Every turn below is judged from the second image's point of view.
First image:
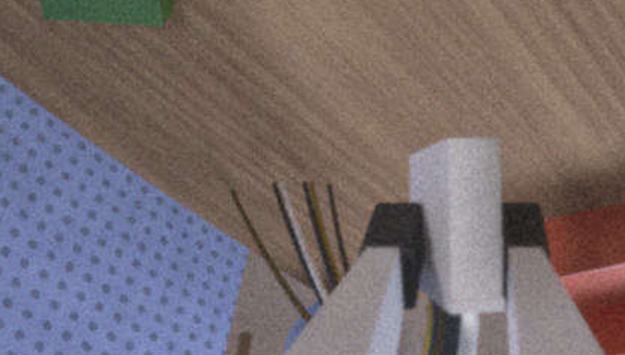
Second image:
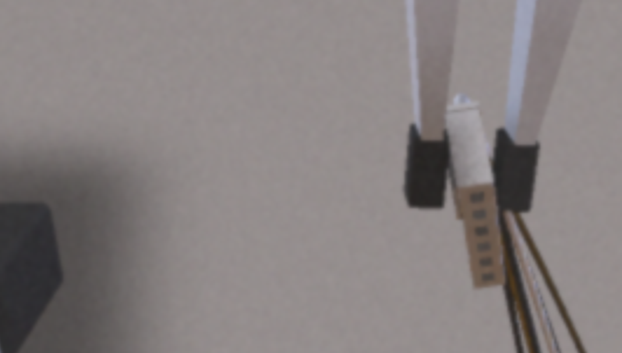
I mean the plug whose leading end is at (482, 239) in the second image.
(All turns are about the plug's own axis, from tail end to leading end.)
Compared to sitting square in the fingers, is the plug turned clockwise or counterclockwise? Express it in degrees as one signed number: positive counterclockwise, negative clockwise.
15.6
